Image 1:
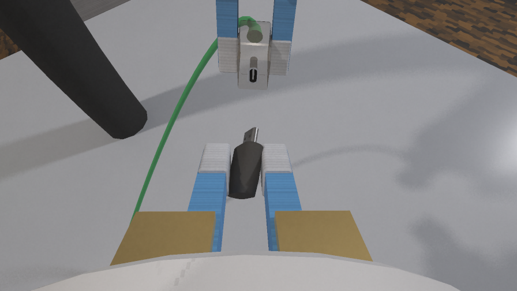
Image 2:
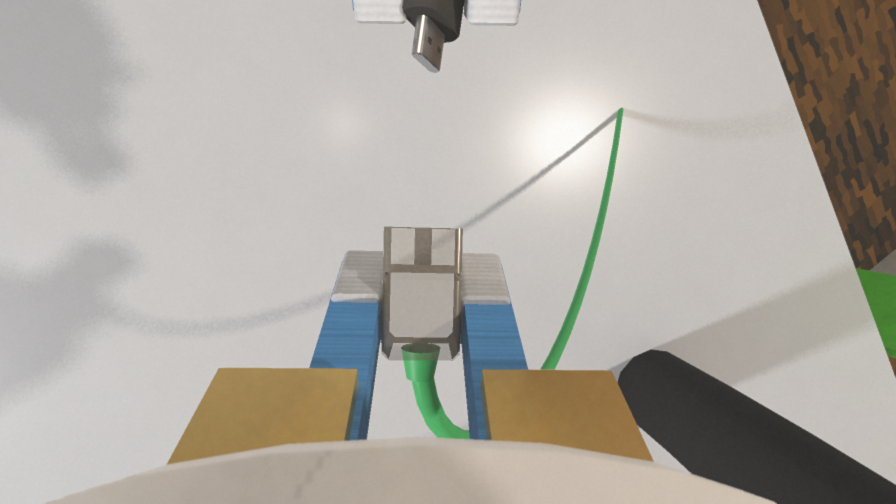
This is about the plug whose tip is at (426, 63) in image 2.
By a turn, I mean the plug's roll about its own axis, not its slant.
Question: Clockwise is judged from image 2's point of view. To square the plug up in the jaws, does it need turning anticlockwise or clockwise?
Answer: clockwise

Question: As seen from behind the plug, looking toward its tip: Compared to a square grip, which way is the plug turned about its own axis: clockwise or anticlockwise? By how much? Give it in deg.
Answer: clockwise, 29°

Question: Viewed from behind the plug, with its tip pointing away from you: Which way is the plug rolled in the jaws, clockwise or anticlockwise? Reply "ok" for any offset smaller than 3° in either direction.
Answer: clockwise

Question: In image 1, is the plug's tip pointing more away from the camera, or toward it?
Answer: away

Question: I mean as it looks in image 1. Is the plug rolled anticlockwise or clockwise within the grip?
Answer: clockwise

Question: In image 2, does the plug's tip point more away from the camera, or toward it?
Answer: toward
